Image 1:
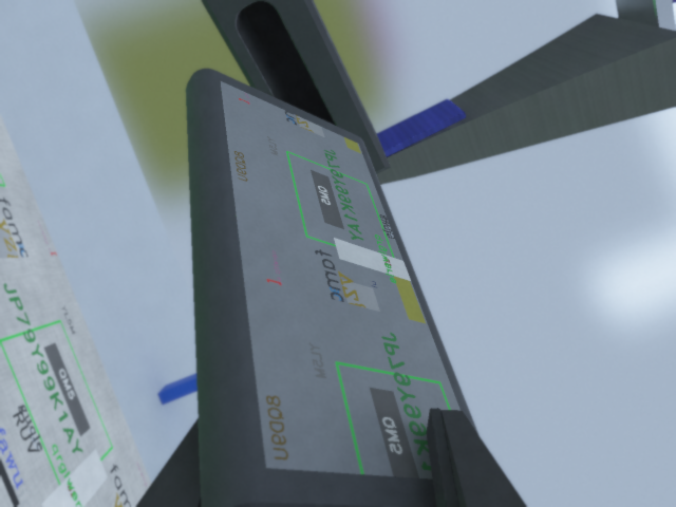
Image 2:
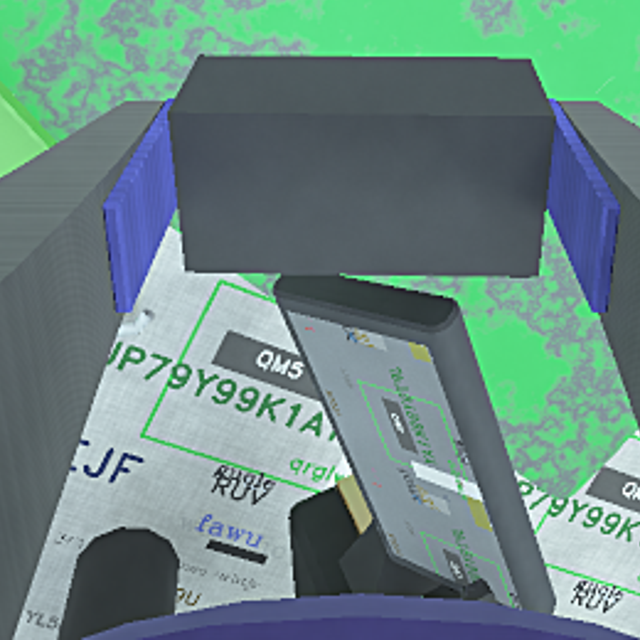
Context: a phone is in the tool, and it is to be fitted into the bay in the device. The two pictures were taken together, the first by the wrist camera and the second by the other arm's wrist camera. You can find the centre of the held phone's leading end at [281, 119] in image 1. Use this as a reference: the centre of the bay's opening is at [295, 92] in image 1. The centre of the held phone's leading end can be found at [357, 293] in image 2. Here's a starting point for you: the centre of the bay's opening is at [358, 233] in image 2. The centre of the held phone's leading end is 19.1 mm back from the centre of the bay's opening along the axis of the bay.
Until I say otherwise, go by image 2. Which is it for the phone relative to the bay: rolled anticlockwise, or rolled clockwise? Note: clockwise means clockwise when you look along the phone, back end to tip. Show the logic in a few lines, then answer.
Across its tip, its midline runs from [347, 307] to [367, 281]
Matched to the bay, that would run from [357, 307] to [358, 281]
So it's rolled about 32° anticlockwise
Answer: anticlockwise

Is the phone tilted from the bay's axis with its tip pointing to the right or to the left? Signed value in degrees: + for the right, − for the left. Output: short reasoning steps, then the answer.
Tip at [357, 293]
50 mm back along its center line: [419, 449]
If it were straight, that would be at [358, 456]
The difference has a component of 60.3 px to the right
At about 4.08 px/mm, that's 60.3 / 4.08 = 14.8 mm
Its back end leans asin(14.8 / 50) = 17° that way, so its tip points to the left
Answer: -17

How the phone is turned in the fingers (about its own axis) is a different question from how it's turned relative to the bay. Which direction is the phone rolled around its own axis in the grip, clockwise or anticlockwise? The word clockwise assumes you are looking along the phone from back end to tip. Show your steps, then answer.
Across its tip, its midline runs from [347, 307] to [367, 281]
Square in the fingers, that would run from [341, 303] to [374, 284]
So it's rolled about 33° clockwise
Answer: clockwise

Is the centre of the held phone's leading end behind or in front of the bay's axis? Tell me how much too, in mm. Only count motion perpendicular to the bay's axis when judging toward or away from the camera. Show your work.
Image 2: tip at [357, 293], bay at [358, 233]
Image 1: tip at [281, 119], bay at [295, 92]
Let g be the gap along the axis, d the offset away from image 2's camera, and s the offset to the right in image 2
s ≈ -0.2 mm
In image 2 it looks 13.0 mm out along the axis: 0.81 g - 0.59 d = 13.0
In image 1 it looks -4.0 mm across the axis (right is positive): -0.92 d + 0.39 s = -4.0
Solving: g = 19.2 mm, d = 4.3 mm
Answer: 4.3 mm behind

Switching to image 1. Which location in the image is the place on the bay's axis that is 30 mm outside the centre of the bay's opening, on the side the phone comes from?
[297, 127]

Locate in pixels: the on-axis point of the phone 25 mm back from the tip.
[296, 182]

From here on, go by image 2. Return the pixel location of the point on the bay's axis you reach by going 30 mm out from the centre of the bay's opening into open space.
[358, 346]

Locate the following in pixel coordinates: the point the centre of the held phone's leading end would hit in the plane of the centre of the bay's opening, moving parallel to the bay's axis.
[357, 221]

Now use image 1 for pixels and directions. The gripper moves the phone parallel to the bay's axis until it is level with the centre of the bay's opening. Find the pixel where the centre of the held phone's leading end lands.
[281, 98]

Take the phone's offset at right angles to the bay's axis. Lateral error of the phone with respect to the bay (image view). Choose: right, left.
Left

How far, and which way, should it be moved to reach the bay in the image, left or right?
3.9 mm right
